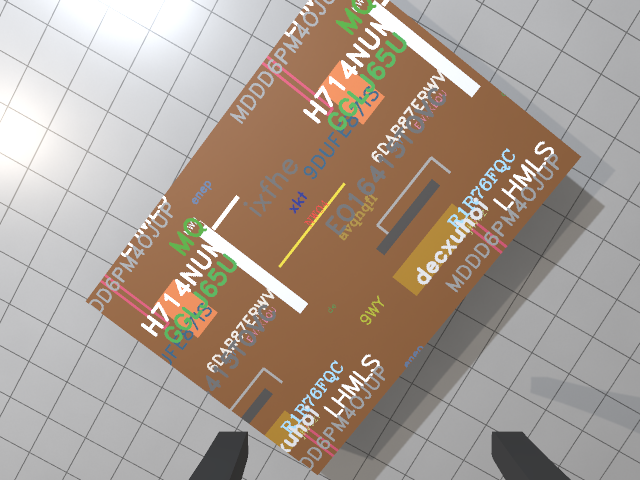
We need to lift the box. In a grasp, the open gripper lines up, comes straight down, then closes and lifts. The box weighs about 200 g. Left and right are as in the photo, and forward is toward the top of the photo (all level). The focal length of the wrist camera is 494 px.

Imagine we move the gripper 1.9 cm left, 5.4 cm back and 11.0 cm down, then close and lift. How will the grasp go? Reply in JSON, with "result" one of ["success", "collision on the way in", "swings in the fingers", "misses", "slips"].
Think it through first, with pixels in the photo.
Open fingertips: [246, 433] and [372, 433]
Their height above the table: 2.1 cm
Way in: clear.
The fingers overlap it by 1.1 cm from their tips.
They meet a corner or a slope.
That's too steep for friction to hold.
Answer: {"result": "slips"}
